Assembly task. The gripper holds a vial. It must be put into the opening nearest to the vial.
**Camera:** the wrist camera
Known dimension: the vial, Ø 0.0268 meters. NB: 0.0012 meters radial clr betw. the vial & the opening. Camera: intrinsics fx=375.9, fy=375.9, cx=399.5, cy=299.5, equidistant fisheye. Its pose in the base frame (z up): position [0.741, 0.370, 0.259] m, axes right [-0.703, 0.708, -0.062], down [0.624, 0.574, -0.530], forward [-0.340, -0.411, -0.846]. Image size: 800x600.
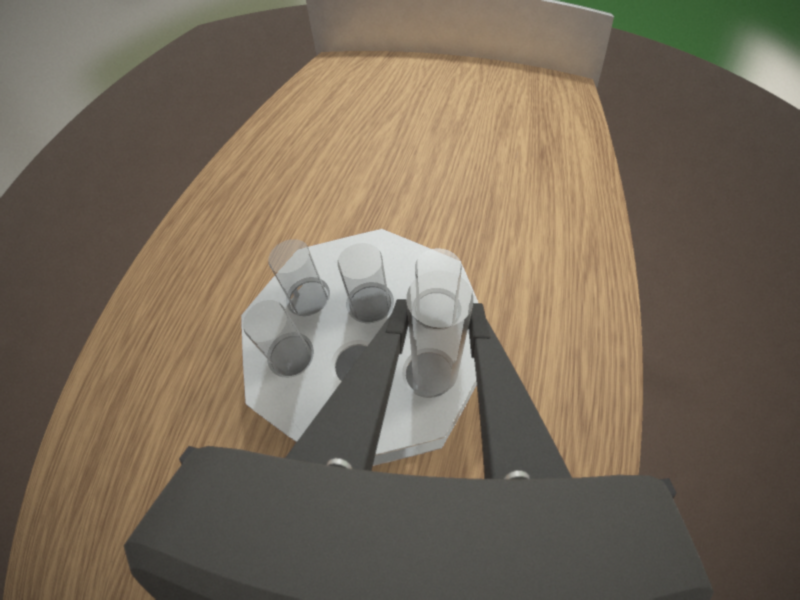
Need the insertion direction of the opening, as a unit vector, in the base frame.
[0.00, 0.00, -1.00]

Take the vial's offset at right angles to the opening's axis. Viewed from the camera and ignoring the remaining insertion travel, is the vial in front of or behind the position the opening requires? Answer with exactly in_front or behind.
in_front

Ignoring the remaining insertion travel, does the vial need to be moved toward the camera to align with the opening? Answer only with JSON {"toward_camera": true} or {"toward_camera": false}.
{"toward_camera": false}

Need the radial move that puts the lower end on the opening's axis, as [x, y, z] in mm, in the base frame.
[0.1, -4.8, 0.0]

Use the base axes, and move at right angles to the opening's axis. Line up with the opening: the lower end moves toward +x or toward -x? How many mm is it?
0.1 mm +x

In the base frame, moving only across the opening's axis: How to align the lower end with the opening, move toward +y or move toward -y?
-y

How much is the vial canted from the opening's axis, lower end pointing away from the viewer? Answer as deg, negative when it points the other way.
0

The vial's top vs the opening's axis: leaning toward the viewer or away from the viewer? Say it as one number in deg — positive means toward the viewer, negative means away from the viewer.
0

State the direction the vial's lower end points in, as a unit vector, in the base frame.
[0.00, 0.00, -1.00]

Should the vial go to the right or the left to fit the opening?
It should go to the left.

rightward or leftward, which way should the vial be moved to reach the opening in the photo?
leftward

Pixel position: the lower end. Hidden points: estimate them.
(435, 373)

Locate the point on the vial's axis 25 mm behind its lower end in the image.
(436, 356)

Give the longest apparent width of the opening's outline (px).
47

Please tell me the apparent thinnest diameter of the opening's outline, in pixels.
44

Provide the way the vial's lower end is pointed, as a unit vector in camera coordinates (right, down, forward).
[0.06, 0.53, 0.85]

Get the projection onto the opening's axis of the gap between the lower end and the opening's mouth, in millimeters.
6.7

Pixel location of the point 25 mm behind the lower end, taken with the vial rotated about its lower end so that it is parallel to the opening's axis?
(436, 356)

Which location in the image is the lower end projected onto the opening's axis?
(429, 368)
